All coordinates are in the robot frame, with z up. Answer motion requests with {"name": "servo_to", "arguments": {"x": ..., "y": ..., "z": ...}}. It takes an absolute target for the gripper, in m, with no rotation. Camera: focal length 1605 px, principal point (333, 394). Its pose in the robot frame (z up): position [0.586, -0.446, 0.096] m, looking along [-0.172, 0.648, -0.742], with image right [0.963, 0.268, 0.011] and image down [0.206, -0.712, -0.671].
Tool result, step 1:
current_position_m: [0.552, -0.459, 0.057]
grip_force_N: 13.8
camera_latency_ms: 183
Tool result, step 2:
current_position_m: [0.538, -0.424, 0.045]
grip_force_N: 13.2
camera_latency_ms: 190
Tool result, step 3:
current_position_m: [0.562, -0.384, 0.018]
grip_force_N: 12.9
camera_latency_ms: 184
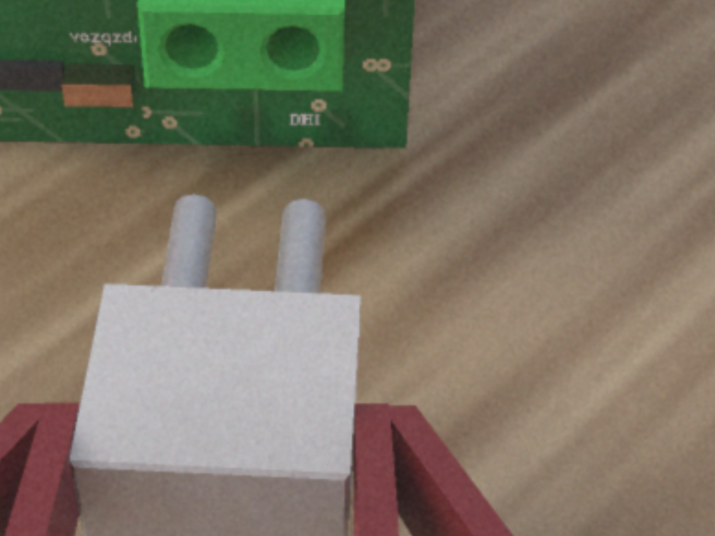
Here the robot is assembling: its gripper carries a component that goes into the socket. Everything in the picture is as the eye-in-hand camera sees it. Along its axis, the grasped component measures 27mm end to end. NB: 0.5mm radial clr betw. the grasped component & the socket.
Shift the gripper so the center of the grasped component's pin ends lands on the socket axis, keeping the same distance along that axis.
{"name": "servo_to", "arguments": {"x": 0.561, "y": -0.384, "z": 0.021}}
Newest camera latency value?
184 ms
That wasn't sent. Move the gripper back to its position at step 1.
{"name": "servo_to", "arguments": {"x": 0.552, "y": -0.459, "z": 0.057}}
